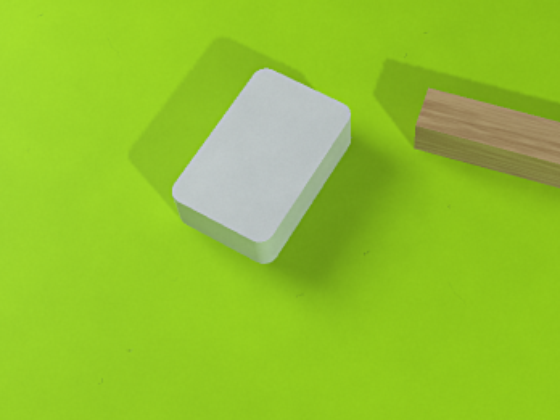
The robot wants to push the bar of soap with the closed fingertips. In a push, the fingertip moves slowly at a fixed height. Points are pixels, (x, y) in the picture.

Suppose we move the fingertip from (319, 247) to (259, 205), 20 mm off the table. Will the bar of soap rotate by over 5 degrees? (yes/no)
yes
